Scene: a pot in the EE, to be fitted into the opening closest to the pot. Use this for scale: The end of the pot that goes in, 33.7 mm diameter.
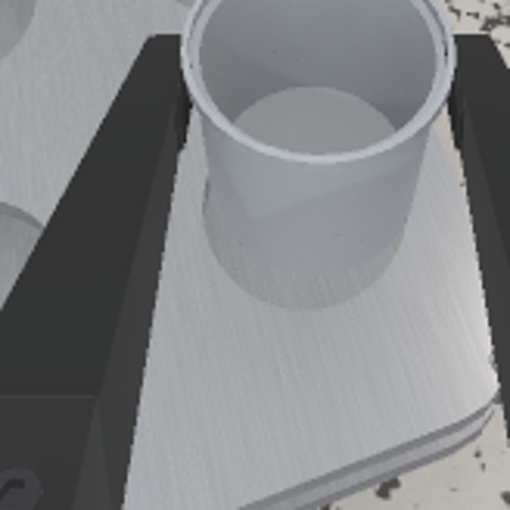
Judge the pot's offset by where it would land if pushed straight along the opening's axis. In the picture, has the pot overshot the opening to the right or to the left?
It has overshot to the right.

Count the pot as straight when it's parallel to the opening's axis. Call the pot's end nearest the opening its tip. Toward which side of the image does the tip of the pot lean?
Left

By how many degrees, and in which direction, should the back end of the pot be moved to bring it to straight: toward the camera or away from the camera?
6°, toward the camera

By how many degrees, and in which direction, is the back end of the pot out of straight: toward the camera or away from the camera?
6°, away from the camera

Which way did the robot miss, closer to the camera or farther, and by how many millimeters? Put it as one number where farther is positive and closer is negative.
-11 mm

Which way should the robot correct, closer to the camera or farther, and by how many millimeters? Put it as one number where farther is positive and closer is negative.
+11 mm

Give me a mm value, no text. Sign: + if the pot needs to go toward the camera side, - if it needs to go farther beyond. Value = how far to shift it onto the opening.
-11
